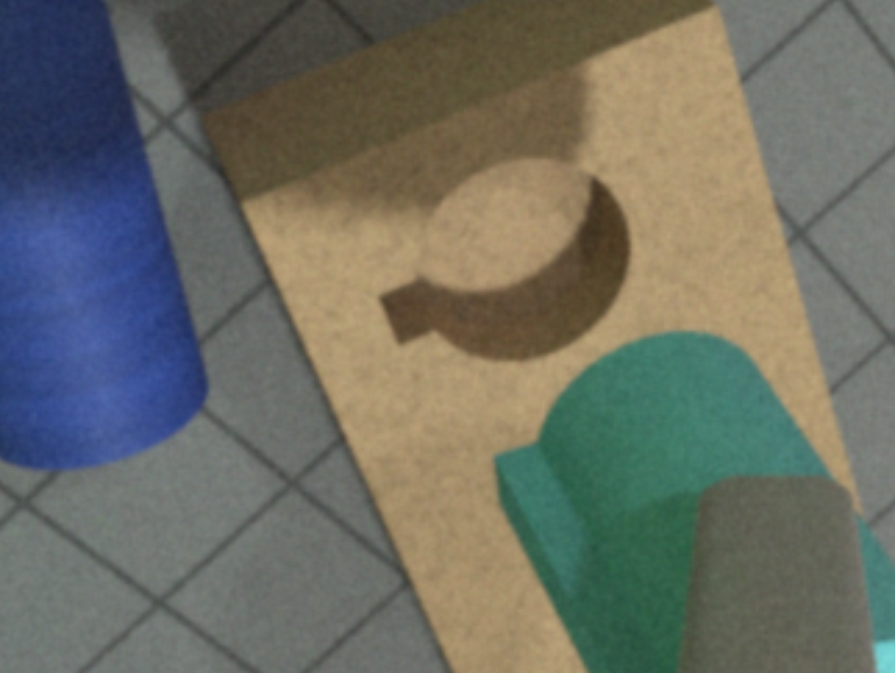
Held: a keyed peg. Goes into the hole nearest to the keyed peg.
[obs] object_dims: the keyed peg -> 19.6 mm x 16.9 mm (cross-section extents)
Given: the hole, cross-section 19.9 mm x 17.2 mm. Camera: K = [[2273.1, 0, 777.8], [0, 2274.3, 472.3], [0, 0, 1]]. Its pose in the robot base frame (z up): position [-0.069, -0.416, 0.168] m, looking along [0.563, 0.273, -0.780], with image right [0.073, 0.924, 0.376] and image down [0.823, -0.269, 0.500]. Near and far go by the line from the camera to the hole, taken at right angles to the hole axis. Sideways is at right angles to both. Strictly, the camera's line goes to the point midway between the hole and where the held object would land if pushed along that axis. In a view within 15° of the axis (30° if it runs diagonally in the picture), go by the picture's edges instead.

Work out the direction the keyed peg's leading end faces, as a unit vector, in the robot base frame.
[-0.16, -0.03, -0.99]
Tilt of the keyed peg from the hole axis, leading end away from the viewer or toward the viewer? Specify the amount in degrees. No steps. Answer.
9 degrees toward
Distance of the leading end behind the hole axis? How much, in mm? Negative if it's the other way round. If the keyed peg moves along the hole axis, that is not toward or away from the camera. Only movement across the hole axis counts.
0.5
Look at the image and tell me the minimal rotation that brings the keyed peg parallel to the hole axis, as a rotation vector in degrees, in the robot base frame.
[2, -9, 0]
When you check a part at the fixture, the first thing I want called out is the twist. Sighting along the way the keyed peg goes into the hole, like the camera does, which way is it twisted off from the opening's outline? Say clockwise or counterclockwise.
clockwise
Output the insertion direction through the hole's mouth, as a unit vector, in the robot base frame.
[0.00, 0.00, -1.00]
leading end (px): (652, 433)
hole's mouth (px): (524, 262)
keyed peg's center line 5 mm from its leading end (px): (680, 478)
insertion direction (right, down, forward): [-0.38, -0.50, 0.78]
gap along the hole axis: 27.0 mm
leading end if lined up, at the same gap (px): (640, 434)
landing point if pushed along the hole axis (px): (535, 261)
